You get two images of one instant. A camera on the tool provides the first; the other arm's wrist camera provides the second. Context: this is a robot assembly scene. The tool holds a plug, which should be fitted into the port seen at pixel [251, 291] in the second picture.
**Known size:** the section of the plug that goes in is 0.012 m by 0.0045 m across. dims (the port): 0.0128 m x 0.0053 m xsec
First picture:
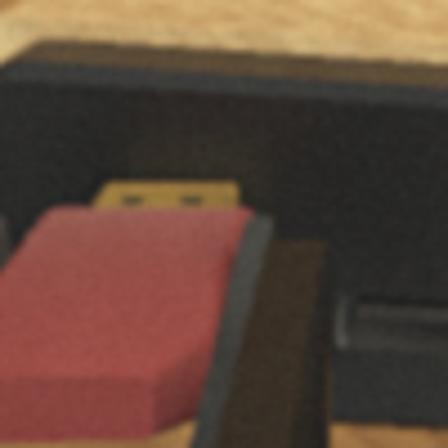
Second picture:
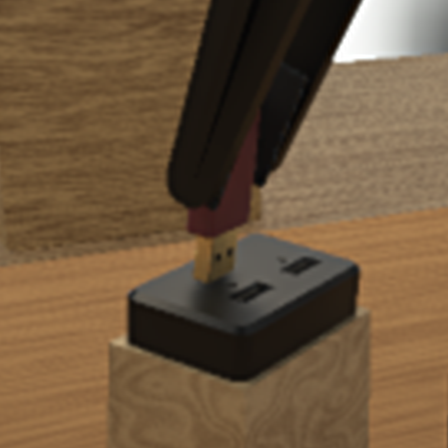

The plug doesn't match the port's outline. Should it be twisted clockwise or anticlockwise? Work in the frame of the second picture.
clockwise

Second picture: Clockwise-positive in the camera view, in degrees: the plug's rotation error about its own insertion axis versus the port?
-3.7°

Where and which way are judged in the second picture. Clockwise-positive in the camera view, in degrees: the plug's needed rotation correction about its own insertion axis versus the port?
3.7°

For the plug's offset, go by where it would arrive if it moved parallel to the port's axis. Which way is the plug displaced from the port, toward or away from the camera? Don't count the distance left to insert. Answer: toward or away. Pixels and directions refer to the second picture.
away

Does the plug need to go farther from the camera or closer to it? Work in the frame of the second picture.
Closer to the camera, by 5.9 mm.

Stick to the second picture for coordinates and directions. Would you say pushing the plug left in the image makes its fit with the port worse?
Yes

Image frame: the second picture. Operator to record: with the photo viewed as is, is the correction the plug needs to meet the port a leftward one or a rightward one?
Rightward

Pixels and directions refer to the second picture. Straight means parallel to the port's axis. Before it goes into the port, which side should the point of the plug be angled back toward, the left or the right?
It should be angled back toward the right.

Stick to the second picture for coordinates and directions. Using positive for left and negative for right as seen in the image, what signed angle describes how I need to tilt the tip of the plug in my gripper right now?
-2.2°

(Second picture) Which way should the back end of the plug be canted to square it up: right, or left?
It should be canted left.
